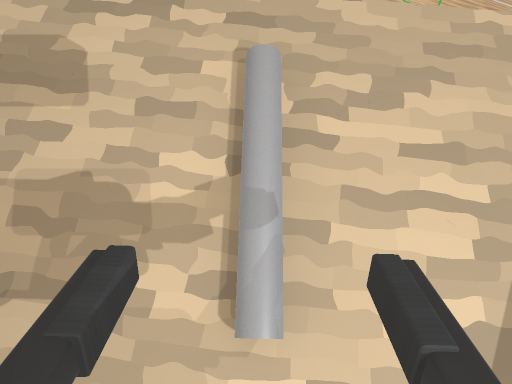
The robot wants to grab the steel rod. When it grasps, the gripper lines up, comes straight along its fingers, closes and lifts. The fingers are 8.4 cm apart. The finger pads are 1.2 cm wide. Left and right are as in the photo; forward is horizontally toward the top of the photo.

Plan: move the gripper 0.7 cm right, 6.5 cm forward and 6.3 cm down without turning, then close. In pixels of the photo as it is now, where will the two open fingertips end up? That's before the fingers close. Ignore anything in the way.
[196, 172] and [334, 176]

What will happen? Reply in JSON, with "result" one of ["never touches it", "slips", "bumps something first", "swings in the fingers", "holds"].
{"result": "slips"}

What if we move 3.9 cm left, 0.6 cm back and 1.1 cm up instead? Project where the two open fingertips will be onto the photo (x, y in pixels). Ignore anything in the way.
[3, 277] and [262, 285]

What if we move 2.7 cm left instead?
[62, 263] and [294, 270]

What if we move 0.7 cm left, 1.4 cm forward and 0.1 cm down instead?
[124, 226] and [344, 233]

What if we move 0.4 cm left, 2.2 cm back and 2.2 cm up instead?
[87, 329] and [387, 338]

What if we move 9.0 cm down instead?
[183, 287] and [321, 292]

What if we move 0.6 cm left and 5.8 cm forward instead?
[140, 126] and [338, 132]

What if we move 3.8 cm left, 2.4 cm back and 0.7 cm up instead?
[2, 334] and [266, 342]
